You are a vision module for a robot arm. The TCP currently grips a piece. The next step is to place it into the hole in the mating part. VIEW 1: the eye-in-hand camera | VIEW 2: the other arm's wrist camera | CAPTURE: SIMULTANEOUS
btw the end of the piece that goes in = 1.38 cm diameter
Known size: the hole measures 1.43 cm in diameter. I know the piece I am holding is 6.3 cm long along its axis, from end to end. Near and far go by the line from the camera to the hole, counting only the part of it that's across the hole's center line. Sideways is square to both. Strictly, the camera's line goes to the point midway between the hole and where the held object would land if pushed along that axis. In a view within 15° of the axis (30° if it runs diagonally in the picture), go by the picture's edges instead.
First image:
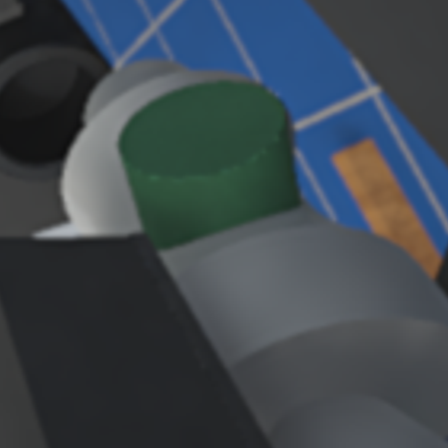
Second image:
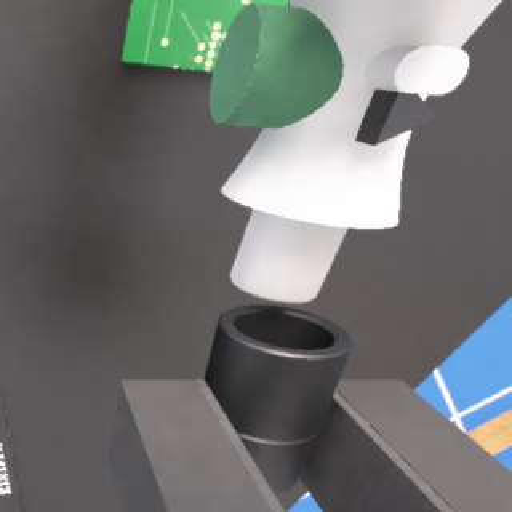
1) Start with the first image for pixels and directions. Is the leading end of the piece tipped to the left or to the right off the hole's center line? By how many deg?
3.4° right
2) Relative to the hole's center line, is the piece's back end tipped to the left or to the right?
Left
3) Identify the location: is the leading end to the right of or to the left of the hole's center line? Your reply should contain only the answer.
Right
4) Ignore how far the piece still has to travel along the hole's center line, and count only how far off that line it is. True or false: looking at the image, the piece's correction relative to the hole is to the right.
False
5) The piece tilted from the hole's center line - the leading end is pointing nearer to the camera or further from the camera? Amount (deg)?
3.8° nearer
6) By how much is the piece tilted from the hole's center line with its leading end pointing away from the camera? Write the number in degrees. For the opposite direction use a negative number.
-3.8
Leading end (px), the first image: (141, 107)
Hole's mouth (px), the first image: (48, 116)
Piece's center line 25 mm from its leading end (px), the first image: (211, 229)
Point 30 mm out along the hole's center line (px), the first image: (119, 244)
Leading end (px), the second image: (271, 286)
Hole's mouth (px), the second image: (283, 327)
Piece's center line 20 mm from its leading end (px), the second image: (321, 161)
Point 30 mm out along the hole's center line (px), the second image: (352, 110)
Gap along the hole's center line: 0.0028 m
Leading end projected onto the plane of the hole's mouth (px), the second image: (267, 302)
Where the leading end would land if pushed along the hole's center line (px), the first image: (134, 97)
